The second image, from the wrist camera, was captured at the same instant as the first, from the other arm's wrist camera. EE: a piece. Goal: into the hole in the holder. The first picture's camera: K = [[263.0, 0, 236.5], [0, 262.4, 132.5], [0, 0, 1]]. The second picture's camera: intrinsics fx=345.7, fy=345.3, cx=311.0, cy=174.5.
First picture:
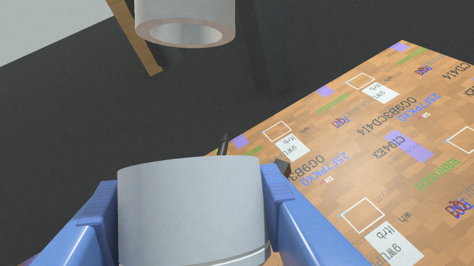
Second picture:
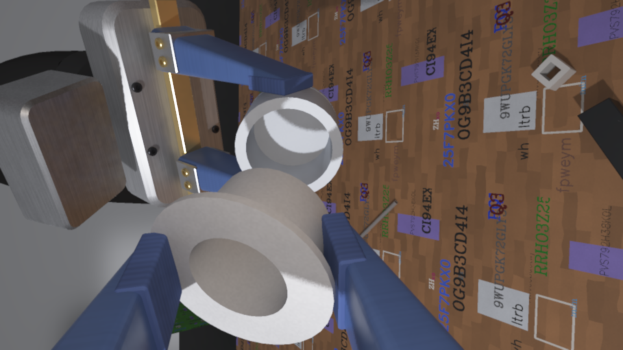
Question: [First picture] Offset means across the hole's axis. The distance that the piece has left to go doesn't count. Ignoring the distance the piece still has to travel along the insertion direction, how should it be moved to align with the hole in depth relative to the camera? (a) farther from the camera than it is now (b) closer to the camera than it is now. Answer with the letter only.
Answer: a
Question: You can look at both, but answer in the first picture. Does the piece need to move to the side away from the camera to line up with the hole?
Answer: Yes
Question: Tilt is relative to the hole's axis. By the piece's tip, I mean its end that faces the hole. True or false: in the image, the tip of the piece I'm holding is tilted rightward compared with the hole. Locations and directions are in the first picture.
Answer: False
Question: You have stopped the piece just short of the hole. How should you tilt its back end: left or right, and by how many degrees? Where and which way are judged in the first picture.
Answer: Left, 3°
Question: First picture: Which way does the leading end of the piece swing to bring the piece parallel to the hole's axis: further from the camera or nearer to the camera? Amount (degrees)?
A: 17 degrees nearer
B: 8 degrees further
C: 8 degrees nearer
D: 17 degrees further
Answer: A
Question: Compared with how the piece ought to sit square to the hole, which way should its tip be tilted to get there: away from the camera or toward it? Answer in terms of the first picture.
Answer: Toward it
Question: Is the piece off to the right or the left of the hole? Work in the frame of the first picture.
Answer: It's off to the right.
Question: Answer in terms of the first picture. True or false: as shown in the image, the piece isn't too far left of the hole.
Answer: True
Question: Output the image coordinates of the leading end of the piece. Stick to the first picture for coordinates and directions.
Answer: (186, 35)
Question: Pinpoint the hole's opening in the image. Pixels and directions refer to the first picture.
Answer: (191, 166)
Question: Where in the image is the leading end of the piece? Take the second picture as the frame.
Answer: (273, 219)
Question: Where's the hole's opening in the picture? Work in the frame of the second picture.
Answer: (289, 150)
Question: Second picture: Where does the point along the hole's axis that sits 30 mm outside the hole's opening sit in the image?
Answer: (284, 186)
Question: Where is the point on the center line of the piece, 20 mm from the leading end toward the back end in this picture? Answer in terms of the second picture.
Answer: (242, 270)
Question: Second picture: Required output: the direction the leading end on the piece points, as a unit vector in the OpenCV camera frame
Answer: [0.28, -0.50, 0.82]
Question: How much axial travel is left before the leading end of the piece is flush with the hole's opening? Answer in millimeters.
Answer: 46.0 mm
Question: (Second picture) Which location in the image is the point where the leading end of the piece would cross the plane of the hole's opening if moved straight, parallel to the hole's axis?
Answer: (284, 155)
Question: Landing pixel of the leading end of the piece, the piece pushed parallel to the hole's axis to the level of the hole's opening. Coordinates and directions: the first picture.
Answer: (197, 165)
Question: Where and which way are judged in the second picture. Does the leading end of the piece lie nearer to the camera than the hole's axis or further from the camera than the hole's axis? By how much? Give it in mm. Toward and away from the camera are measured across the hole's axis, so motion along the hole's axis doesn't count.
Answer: Further, 2.3 mm
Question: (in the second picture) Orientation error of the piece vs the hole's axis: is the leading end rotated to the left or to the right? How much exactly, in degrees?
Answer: Right, 16 degrees
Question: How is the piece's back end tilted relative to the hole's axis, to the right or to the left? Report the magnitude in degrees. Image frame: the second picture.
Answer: Left, 16 degrees
